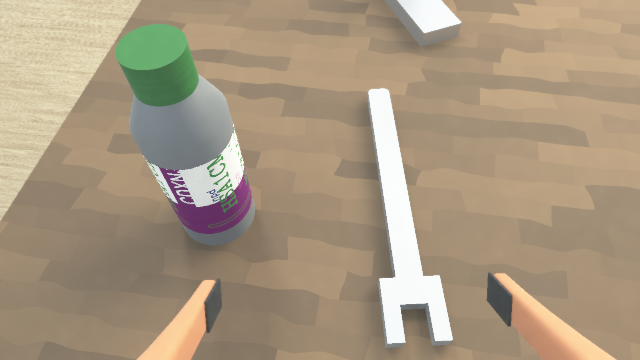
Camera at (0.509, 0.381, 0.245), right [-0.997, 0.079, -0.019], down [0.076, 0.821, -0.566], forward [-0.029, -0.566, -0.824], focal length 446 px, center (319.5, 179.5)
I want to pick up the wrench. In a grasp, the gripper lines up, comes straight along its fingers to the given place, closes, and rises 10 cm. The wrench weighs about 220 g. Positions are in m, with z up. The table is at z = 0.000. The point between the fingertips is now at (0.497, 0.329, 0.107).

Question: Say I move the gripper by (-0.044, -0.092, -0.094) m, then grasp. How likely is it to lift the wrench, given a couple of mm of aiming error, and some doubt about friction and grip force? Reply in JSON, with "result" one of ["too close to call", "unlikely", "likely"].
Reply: {"result": "unlikely"}
